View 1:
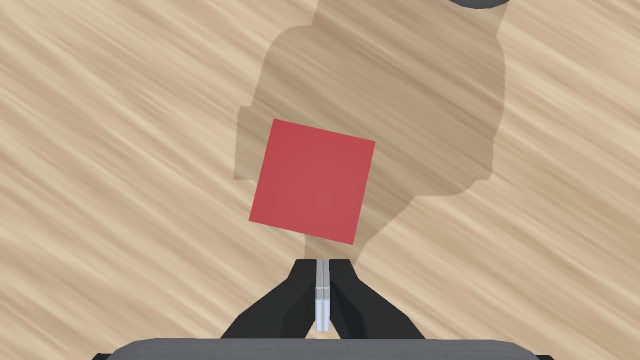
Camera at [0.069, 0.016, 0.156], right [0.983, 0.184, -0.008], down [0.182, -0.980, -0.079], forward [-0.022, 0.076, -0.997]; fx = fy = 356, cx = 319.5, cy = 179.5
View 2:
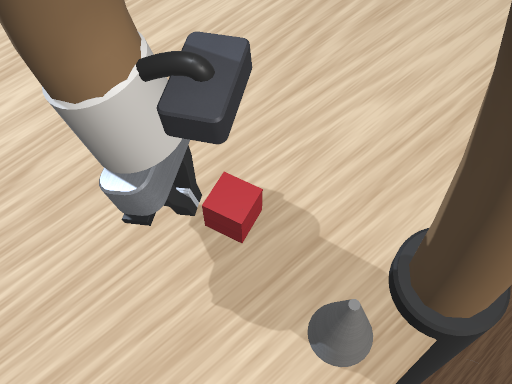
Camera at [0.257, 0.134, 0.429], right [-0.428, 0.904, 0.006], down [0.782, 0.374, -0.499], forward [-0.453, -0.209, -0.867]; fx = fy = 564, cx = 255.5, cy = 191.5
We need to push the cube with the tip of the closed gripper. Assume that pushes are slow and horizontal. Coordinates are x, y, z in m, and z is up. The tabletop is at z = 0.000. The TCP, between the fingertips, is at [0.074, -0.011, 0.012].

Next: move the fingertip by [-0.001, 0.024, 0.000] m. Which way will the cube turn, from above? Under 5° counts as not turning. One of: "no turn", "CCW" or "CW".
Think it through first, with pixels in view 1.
The push goes from [322, 278] to [332, 219].
In view 1, it goes mostly up.
The center of mass is at [313, 184].
The push's line passes right of the center of mass.
Pushing up, right of the center of mass, turns it counterclockwise.
Answer: CCW
